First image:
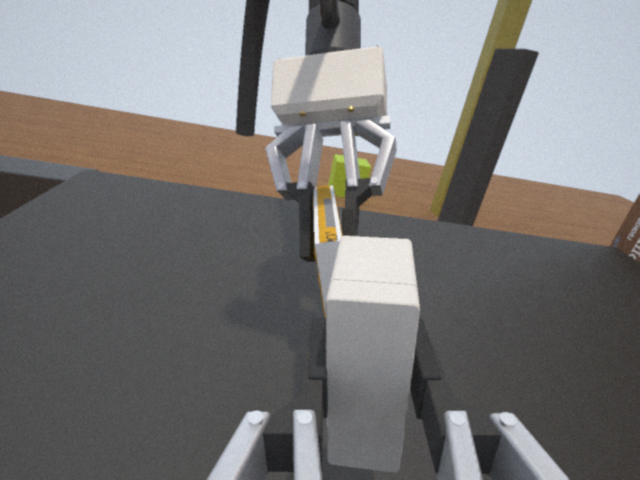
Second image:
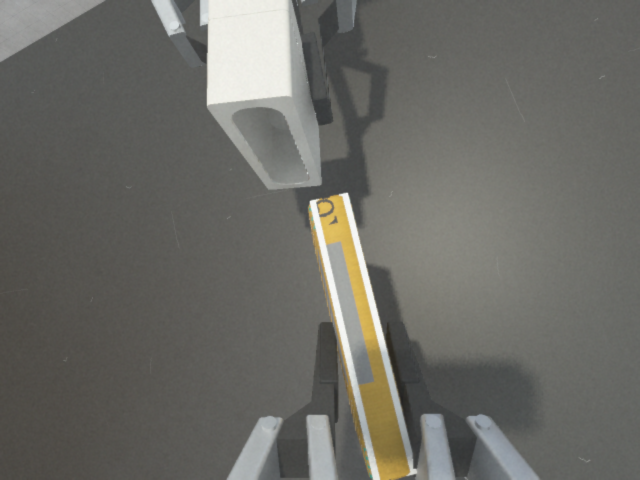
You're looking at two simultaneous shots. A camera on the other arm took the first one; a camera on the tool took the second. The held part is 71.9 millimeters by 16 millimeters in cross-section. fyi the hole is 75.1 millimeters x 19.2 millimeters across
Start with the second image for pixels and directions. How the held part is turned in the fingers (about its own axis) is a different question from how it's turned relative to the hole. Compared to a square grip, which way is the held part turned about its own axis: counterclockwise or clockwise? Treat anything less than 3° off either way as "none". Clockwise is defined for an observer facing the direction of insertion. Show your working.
Across its leading end, its midline runs from (311, 224) to (343, 217)
Square in the fingers, that would run from (311, 224) to (343, 217)
So it's rolled about 0°
=> none

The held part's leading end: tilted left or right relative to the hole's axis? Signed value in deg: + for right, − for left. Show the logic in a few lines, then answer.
Leading end at (327, 221)
50 mm back along its center line: (354, 332)
If it were straight, that would be at (333, 335)
The difference has a component of 20.3 px right
At about 2.36 px/mm, that's 20.3 / 2.36 = 8.6 mm
Its tail end leans asin(8.6 / 50) = 10° that way, so its leading end points left
=> -10

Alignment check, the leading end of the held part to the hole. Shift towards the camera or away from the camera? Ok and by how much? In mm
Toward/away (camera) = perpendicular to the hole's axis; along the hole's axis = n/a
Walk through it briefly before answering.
The second image: leading end at (327, 221), hole at (277, 154)
The first image: leading end at (335, 298), hole at (371, 319)
Let g be the gap along the axis, d the offset away from the second image's camera, and s the offset to the right in the second image
s ≈ 21.3 mm
In the second image it looks 29.2 mm out along the axis: 0.91 g + 0.42 d - 0.03 s = 29.2
In the first image it looks 9.9 mm out along the axis: 0.62 g - 0.77 d - 0.12 s = 9.9
Solving: g = 29.3 mm, d = 7.5 mm
=> Towards, 7.5 mm

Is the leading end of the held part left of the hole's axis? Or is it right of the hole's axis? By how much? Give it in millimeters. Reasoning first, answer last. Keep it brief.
Leading end at (327, 221), hole at (277, 154)
Gap along the axis ≈ 29.3 mm
Pushed straight in, it lands at (324, 160)
Its miss has a component of 47.0 px right
Scale that way ≈ 2.21 px/mm
Offset = 47.0 / 2.21 = 21.3 mm
=> Right, 21.3 mm

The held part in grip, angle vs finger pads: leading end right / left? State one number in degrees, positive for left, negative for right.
12

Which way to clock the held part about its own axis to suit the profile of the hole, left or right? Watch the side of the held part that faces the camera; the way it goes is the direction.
Left
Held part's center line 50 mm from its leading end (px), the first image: (331, 256)
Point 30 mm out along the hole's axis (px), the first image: (372, 284)
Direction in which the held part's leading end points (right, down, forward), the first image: [0.03, 0.43, -0.90]
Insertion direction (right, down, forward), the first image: [-0.14, 0.46, -0.88]
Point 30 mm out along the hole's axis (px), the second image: (278, 219)
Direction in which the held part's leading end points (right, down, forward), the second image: [-0.22, -0.96, 0.19]
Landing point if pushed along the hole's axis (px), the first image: (329, 333)

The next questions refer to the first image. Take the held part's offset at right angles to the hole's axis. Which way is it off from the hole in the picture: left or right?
Left

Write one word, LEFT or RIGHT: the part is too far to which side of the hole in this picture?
LEFT
